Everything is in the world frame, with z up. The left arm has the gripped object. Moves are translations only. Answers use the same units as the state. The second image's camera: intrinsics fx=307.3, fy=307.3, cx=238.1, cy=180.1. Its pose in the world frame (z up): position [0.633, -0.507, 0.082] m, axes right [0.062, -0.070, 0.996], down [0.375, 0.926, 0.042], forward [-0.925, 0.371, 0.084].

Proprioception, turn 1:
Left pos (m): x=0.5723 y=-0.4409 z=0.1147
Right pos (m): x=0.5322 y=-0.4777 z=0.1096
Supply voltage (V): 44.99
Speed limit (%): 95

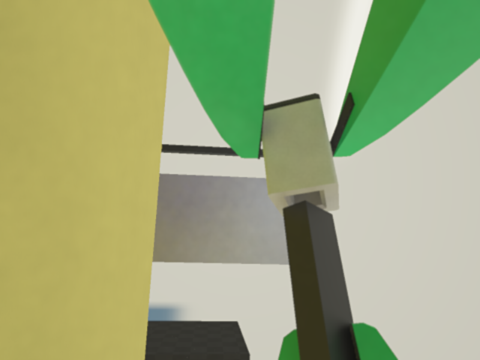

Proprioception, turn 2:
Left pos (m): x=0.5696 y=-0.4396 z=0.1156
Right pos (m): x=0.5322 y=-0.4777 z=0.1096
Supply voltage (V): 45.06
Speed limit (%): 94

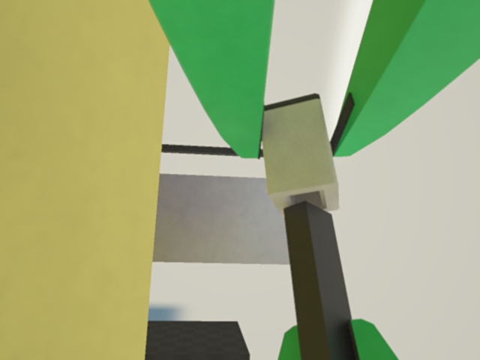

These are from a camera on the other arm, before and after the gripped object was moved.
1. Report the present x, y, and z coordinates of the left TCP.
x=0.5696 y=-0.4396 z=0.1156
